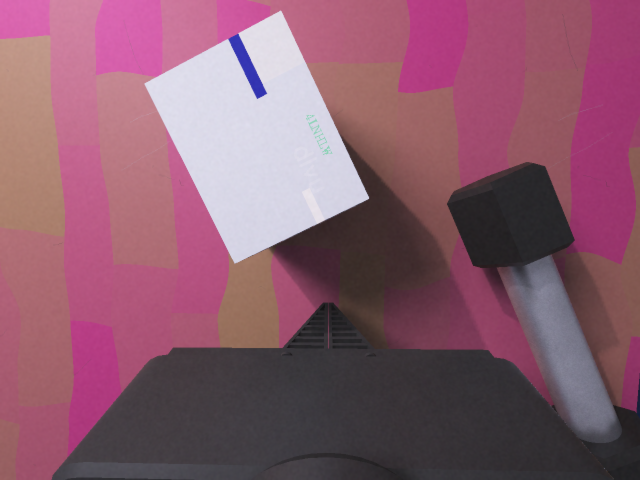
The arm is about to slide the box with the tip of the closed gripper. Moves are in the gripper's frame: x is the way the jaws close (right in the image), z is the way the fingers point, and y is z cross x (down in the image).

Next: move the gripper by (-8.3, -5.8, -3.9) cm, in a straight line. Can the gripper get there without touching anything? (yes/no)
yes

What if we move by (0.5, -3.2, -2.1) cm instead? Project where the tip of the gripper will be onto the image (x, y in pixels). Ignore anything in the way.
(337, 278)

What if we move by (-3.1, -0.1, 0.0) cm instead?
(275, 309)

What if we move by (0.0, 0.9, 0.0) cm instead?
(328, 324)
